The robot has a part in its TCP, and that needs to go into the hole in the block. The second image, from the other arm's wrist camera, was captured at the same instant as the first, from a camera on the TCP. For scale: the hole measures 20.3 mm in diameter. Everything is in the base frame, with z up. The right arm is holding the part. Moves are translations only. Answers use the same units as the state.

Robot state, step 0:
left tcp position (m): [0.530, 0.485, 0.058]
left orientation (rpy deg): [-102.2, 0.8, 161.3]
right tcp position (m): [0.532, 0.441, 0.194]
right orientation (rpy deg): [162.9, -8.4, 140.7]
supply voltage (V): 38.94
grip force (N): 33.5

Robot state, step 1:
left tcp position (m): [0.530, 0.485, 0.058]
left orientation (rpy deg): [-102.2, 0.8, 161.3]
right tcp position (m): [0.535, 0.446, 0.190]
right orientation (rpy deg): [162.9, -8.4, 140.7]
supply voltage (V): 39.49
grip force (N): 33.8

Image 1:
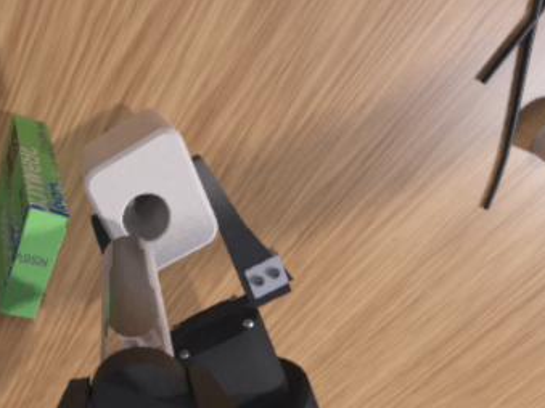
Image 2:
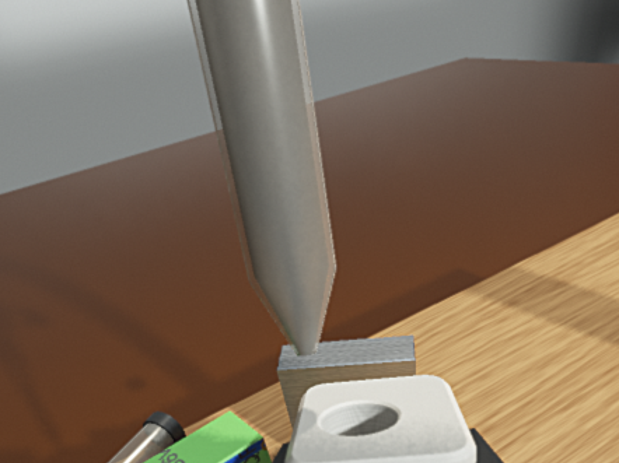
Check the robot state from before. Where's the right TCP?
[0.535, 0.446, 0.190]
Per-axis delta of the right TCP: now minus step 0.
[0.003, 0.005, -0.004]
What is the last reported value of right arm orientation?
[162.9, -8.4, 140.7]
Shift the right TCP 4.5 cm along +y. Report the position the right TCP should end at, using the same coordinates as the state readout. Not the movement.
[0.535, 0.491, 0.190]
